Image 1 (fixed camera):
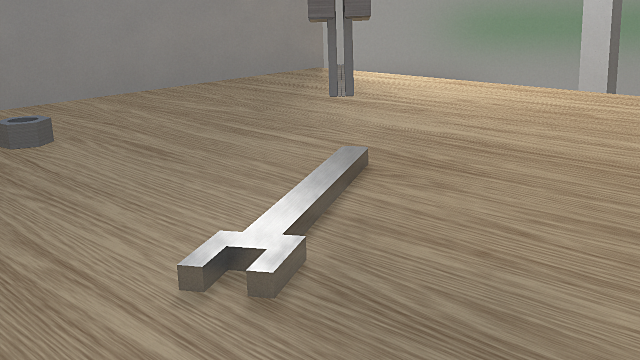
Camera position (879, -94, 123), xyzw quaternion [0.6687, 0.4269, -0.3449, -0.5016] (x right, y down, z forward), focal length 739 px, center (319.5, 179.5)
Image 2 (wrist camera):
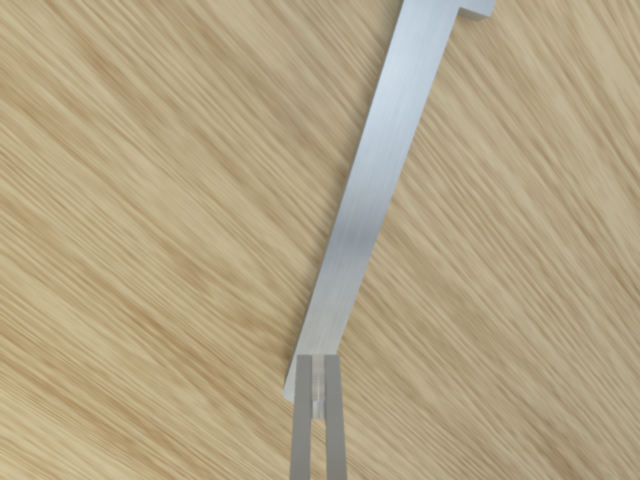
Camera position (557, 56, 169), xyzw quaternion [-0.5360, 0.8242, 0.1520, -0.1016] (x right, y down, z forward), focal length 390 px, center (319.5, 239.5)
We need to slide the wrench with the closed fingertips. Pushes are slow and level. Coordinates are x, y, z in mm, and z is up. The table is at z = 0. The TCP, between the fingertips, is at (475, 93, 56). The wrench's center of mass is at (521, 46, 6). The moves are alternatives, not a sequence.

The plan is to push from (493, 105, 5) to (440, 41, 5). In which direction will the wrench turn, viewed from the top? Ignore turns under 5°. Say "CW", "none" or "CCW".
CCW

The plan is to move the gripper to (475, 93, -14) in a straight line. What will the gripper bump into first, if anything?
The wrench

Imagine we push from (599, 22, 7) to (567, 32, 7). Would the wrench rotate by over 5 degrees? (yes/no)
no
